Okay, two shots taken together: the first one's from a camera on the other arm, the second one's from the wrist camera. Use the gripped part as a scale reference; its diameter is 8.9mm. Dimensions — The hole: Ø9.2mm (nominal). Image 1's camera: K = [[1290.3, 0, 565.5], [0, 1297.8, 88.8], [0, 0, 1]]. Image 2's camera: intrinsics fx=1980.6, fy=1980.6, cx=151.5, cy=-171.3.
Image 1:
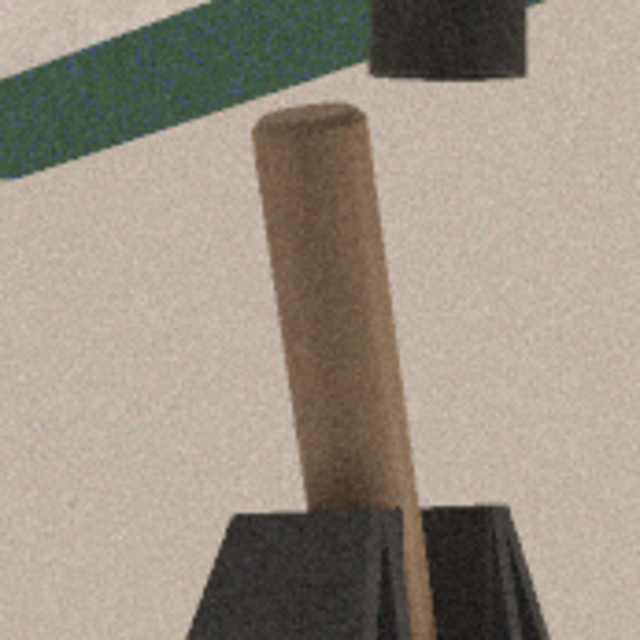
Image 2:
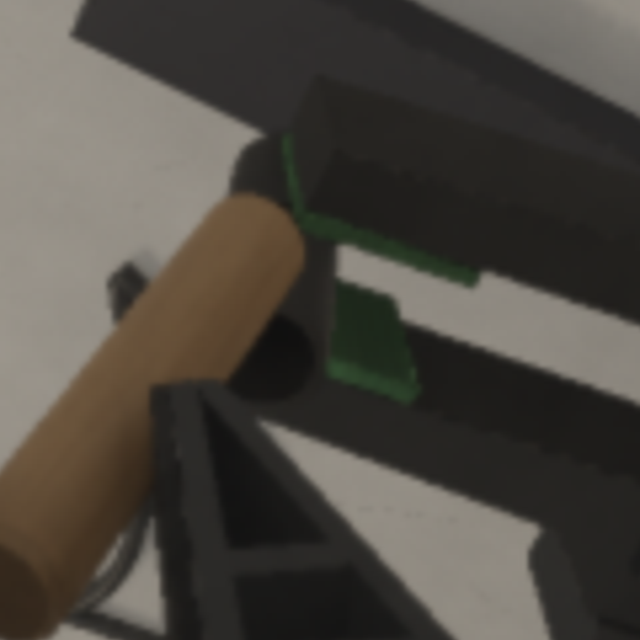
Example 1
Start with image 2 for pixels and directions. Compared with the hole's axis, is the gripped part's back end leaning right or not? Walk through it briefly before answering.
Tip at [255, 239]
30 mm back along its center line: [109, 437]
If it were straight, that would be at [218, 453]
The difference has a component of 110.4 px left
At about 14.55 px/mm, that's 110.4 / 14.55 = 7.6 mm
Its back end leans asin(7.6 / 30) = 15° that way, so its tip points right
Answer: No

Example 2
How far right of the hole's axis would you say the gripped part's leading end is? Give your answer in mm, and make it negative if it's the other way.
-2.0

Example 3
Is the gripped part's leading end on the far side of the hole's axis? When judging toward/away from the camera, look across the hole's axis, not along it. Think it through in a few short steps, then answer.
Image 2: tip at [255, 239], hole at [261, 356]
Image 1: tip at [307, 112], hole at [448, 76]
Let g be the gap along the axis, d the offset away from image 2's camera, and s the offset to the right in image 2
s ≈ -2.0 mm
In image 2 it looks -9.2 mm out along the axis: 0.53 g + 0.85 d + 0.01 s = -9.2
In image 1 it looks 2.9 mm out along the axis: 1.0 g - 0.02 d - 0.07 s = 2.9
Solving: g = 2.5 mm, d = -12.4 mm
Answer: No

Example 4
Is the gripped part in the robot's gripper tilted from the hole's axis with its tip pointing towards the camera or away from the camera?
Towards
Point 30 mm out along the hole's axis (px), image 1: [446, 494]
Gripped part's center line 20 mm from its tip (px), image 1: [342, 357]
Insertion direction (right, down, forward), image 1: [0.00, -1.00, 0.06]
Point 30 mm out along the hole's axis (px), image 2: [226, 585]
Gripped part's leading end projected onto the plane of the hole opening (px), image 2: [258, 225]
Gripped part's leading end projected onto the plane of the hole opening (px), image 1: [308, 80]
